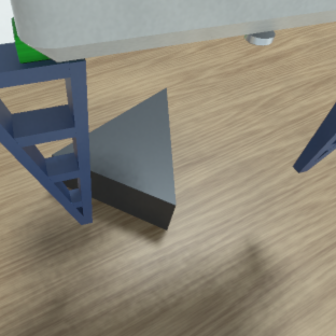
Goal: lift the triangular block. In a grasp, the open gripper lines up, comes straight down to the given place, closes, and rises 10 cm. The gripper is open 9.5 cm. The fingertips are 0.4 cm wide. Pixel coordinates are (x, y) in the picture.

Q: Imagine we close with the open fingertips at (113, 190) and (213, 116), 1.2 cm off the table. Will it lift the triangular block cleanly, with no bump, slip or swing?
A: No.
